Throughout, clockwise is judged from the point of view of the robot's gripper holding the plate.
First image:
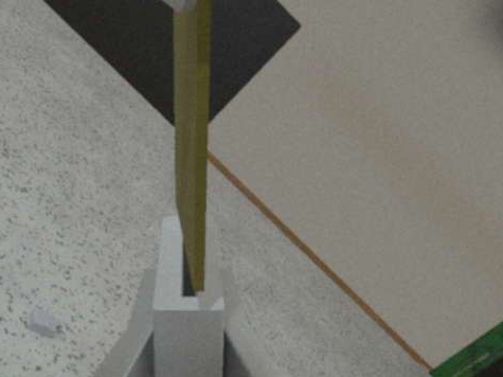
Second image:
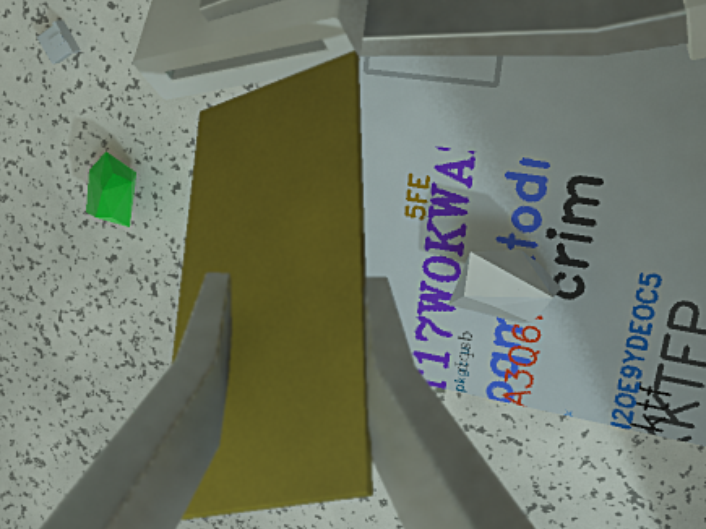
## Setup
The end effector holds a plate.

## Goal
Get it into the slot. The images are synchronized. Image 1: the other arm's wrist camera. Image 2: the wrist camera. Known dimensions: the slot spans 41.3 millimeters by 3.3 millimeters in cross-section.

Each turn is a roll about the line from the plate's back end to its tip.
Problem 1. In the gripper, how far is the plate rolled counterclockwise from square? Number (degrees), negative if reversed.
31
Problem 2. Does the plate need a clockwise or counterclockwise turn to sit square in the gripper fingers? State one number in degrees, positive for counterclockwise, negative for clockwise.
-31
